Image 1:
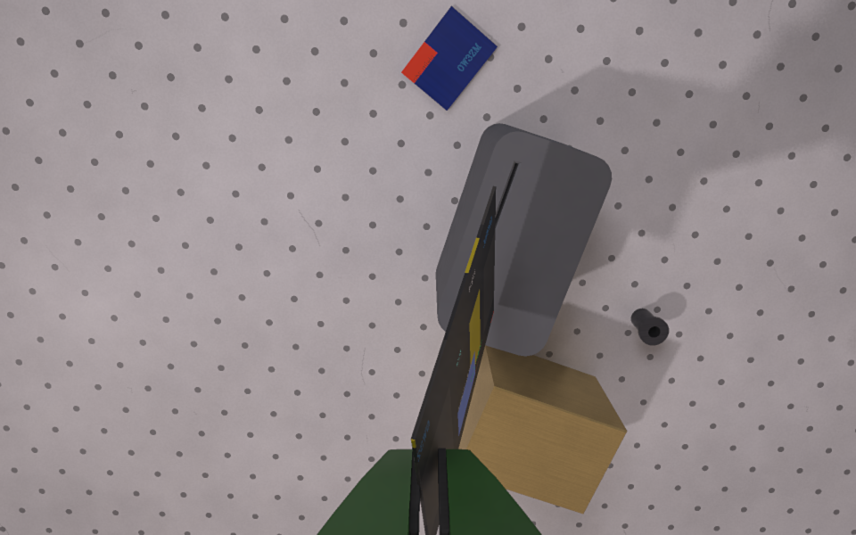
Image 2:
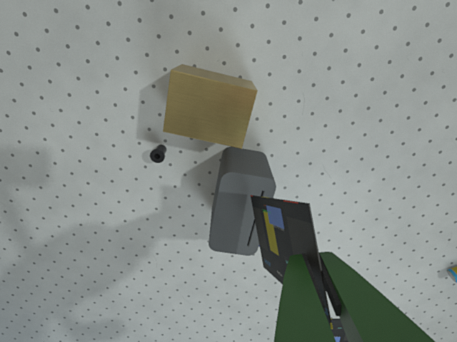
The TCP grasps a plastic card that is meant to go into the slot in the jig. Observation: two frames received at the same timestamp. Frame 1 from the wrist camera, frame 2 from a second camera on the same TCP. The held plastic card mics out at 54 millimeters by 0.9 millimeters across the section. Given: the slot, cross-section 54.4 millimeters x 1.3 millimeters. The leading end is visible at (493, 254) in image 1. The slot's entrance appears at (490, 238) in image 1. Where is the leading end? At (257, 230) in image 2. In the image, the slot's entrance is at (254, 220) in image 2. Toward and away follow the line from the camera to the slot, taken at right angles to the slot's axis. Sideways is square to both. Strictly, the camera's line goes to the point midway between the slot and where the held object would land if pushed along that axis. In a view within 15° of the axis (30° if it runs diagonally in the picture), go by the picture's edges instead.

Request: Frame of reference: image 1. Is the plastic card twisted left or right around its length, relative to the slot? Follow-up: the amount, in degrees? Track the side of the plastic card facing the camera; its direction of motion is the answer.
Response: 17.8° left
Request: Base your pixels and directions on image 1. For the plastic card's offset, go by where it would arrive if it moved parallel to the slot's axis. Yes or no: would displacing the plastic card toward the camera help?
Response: Yes
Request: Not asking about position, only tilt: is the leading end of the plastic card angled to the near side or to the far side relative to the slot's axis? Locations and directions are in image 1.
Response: Near side
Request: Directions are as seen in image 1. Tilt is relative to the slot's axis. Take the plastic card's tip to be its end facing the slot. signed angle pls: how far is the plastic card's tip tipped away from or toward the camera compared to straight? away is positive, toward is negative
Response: -19.4°
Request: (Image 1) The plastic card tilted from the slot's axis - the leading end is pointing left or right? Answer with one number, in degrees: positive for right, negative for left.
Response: 24.4
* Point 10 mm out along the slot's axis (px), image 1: (493, 245)
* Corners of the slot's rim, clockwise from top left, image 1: (514, 165), (518, 167), (467, 306), (464, 305)
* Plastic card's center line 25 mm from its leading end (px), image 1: (477, 309)
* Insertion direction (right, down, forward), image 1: [0.00, -0.28, 0.96]
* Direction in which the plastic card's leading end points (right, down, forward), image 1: [0.26, -0.66, 0.70]
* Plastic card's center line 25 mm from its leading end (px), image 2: (269, 237)
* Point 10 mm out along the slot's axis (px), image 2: (256, 228)
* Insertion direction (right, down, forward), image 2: [0.00, -0.44, 0.90]
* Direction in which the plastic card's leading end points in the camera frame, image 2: [-0.21, 0.05, 0.98]
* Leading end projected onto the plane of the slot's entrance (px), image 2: (255, 218)
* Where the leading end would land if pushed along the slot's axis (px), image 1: (488, 242)
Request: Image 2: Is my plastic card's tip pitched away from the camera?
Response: Yes.
